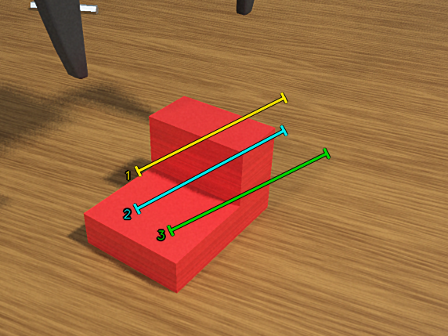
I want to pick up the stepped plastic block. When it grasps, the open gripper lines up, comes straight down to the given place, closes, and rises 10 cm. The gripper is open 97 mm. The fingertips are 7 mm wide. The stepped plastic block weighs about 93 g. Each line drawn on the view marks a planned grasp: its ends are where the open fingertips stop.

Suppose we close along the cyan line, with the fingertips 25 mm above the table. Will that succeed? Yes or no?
Yes
